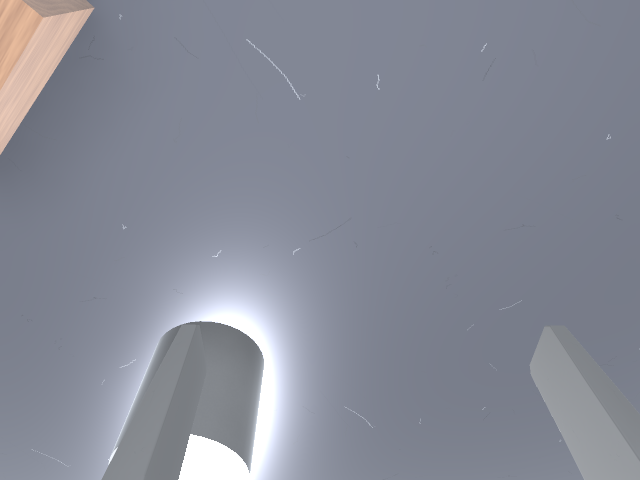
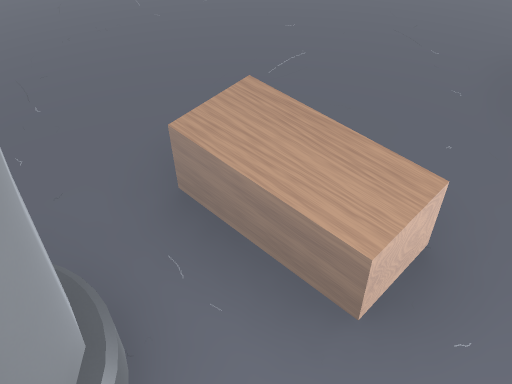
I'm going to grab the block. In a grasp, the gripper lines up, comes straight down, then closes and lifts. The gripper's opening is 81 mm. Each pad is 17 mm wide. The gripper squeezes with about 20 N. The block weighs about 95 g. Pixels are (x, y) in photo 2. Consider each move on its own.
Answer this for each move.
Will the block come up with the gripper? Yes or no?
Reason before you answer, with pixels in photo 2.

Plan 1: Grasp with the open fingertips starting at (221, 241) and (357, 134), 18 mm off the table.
Way in: clear.
The fingers overlap it by 17 mm from their tips.
Width at the pads: 46 mm
Once gripped, the pads press on it head-on.
Weight: about 95 g
Center of mass: (298, 184), 1 mm horizontally from the middle of where it's gripped
The pads can hold that.
Answer: Yes

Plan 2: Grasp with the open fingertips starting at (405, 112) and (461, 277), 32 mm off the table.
Way in: clear.
The fingers overlap it by 3 mm from their tips.
They meet a corner or a slope.
That's too steep for friction to hold.
Answer: No

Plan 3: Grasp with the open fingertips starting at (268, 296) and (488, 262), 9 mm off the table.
Way in: clear.
The fingers overlap it by 26 mm from their tips.
They meet a corner or a slope.
That's too steep for friction to hold.
Answer: No

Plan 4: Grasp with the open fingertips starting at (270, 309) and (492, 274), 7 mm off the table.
Way in: clear.
The fingers overlap it by 28 mm from their tips.
They meet a corner or a slope.
That's too steep for friction to hold.
Answer: No

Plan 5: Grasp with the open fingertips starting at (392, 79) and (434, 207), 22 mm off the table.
Way in: a finger hits the block at (423, 182).
Answer: No

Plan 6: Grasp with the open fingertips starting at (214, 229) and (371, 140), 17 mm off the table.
Way in: clear.
The fingers overlap it by 18 mm from their tips.
Width at the pads: 49 mm
Once gripped, the pads press on it about 10° from head-on.
Weight: about 95 g
Center of mass: (298, 184), 2 mm horizontally from the middle of where it's gripped
The pads can hold that.
Answer: Yes
